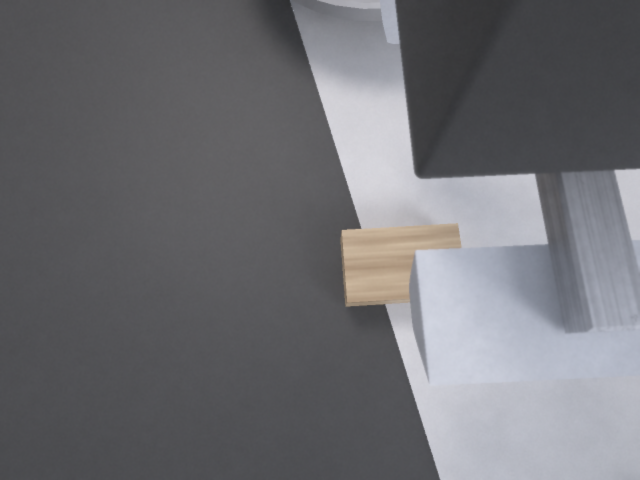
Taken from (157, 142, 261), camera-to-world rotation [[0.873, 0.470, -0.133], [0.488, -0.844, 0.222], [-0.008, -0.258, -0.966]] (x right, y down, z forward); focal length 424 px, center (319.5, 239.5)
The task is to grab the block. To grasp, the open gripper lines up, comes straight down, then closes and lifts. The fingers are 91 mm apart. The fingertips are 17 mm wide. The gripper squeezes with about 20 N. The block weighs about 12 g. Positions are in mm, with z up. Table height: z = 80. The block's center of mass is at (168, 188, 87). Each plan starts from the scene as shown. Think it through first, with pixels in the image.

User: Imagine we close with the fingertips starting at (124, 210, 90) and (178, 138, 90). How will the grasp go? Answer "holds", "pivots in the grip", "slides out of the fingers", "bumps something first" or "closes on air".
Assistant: Open fingertips: (334, 172) and (368, 391)
Their height above the table: 10 mm
Way in: clear.
The fingers overlap it by 5 mm from their tips.
Width at the pads: 29 mm
Once gripped, the pads press on it head-on.
Weight: about 12 g
Center of mass: (400, 265), 20 mm horizontally from the middle of where it's gripped
The pads can hold that.
Answer: holds

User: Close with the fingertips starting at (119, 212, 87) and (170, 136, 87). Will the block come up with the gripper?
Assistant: Open fingertips: (326, 167) and (345, 382)
Their height above the table: 7 mm
Way in: clear.
The fingers overlap it by 7 mm from their tips.
Width at the pads: 29 mm
Once gripped, the pads press on it head-on.
Weight: about 12 g
Center of mass: (400, 265), 22 mm horizontally from the middle of where it's gripped
The pads can hold that.
Answer: Yes.

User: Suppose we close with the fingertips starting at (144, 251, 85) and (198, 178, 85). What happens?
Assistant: Open fingertips: (415, 124) and (456, 323)
Their height above the table: 5 mm
Way in: clear.
The fingers overlap it by 9 mm from their tips.
Width at the pads: 32 mm
Once gripped, the pads press on it about 5° from head-on.
Weight: about 12 g
Center of mass: (400, 265), 19 mm horizontally from the middle of where it's gripped
The pads can hold that.
Answer: It's held firmly, and lifts cleanly.

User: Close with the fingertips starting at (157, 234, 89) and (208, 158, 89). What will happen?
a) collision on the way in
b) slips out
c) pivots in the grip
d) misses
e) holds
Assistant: Open fingertips: (426, 164) and (461, 381)
Their height above the table: 9 mm
Way in: clear.
The fingers overlap it by 6 mm from their tips.
Width at the pads: 29 mm
Once gripped, the pads press on it head-on.
Weight: about 12 g
Center of mass: (400, 265), 18 mm horizontally from the middle of where it's gripped
The pads can hold that.
Answer: e

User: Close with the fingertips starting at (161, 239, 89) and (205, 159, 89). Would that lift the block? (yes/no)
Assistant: Open fingertips: (438, 158) and (455, 374)
Their height above the table: 9 mm
Way in: clear.
The fingers overlap it by 6 mm from their tips.
Width at the pads: 29 mm
Once gripped, the pads press on it head-on.
Weight: about 12 g
Center of mass: (400, 265), 19 mm horizontally from the middle of where it's gripped
The pads can hold that.
Answer: yes

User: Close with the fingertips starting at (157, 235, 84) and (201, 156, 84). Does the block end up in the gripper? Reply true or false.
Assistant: Open fingertips: (425, 165) and (440, 377)
Their height above the table: 4 mm
Way in: clear.
The fingers overlap it by 10 mm from their tips.
Width at the pads: 30 mm
Once gripped, the pads press on it head-on.
Weight: about 12 g
Center of mass: (400, 265), 14 mm horizontally from the middle of where it's gripped
The pads can hold that.
Answer: true
